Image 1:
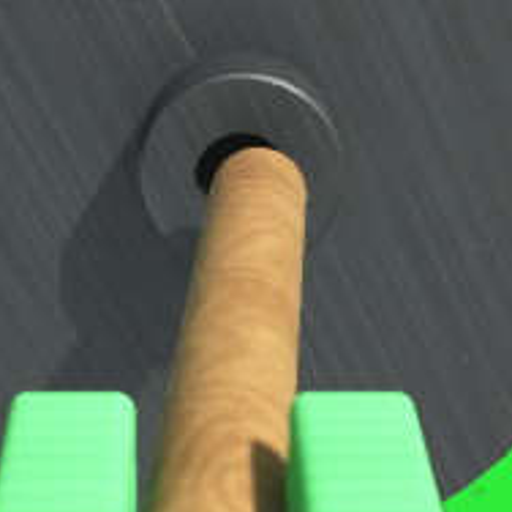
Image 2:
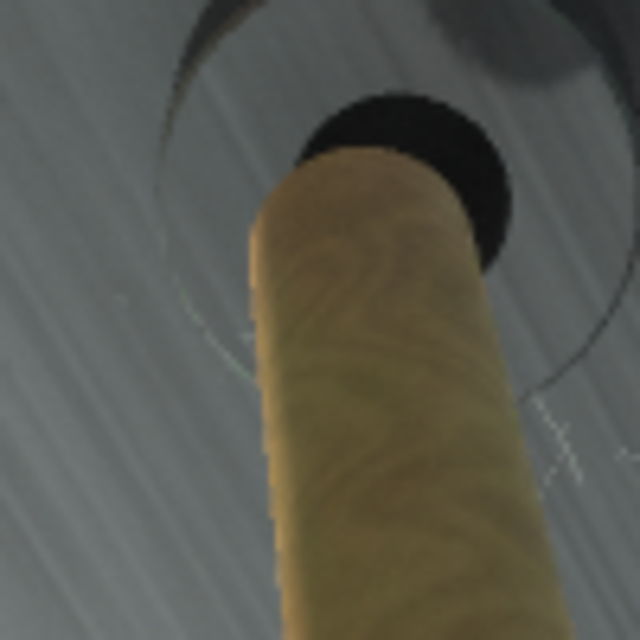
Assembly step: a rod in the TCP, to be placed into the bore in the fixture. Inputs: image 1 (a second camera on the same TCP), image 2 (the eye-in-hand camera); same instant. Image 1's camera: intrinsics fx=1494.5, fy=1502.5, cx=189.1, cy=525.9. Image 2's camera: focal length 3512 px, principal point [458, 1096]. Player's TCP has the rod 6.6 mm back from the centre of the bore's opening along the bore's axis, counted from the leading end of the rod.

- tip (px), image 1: [258, 194]
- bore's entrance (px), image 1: [241, 179]
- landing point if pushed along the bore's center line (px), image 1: [255, 175]
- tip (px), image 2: [361, 258]
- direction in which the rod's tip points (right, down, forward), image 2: [-0.08, -0.54, 0.83]
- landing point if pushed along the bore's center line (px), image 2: [365, 212]
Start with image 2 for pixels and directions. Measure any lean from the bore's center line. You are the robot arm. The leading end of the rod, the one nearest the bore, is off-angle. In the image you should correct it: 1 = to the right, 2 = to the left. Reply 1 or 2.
1
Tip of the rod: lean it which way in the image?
Right
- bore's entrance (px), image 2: [400, 204]
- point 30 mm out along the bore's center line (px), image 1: [252, 278]
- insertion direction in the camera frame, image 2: [0.01, -0.54, 0.84]
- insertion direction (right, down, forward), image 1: [-0.01, -0.53, 0.85]
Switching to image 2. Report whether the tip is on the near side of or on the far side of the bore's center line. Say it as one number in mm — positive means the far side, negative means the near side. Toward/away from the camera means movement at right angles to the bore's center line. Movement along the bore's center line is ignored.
+0.6
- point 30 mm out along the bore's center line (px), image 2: [384, 437]
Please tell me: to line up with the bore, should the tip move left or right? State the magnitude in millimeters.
right, 1.7 mm
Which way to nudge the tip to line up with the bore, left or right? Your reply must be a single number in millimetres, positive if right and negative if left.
+1.7
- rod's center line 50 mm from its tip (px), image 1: [232, 392]
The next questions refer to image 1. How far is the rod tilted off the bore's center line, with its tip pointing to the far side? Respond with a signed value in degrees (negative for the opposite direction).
+1
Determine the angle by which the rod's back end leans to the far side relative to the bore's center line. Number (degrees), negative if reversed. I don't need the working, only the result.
-1
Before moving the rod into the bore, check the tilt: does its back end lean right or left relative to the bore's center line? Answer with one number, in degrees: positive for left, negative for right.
+5
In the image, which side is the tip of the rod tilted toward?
Right
